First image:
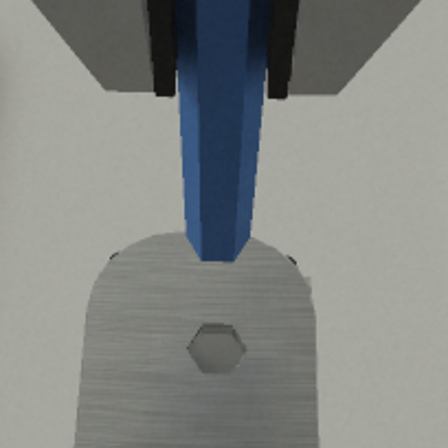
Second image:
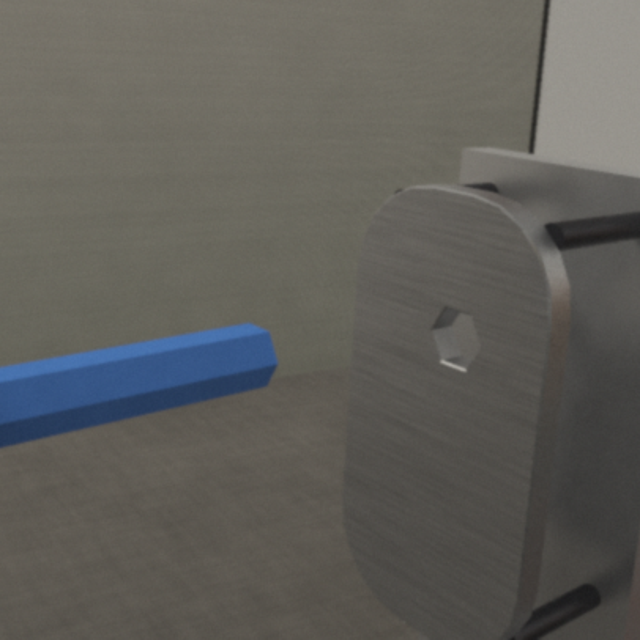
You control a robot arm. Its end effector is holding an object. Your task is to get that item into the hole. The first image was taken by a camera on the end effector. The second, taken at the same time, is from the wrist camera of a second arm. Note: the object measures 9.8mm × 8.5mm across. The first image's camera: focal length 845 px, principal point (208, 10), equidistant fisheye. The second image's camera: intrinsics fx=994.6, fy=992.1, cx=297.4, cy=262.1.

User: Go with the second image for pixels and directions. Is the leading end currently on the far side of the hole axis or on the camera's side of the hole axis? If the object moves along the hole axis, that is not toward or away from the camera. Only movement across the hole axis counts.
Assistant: camera's side
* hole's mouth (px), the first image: (217, 349)
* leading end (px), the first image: (218, 236)
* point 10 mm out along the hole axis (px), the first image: (218, 333)
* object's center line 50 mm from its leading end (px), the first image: (222, 30)
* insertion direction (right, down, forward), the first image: [0.00, 0.65, 0.76]
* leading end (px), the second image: (257, 354)
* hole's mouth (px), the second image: (455, 338)
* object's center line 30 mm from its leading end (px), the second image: (73, 392)
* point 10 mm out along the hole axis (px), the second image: (415, 347)
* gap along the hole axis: 44 mm
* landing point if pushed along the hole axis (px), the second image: (455, 314)
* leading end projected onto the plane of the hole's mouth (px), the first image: (215, 328)
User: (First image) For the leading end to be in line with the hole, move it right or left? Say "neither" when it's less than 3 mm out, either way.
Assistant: neither
